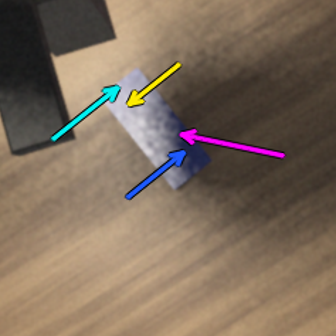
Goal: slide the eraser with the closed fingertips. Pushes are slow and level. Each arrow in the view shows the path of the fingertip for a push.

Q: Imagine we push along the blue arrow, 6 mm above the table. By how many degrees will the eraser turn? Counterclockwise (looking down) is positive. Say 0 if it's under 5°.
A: 42

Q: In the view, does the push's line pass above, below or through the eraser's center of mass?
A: Below it

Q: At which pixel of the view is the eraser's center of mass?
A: (156, 129)

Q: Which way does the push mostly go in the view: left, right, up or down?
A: right

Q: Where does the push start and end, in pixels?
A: From (128, 196) to (183, 152)
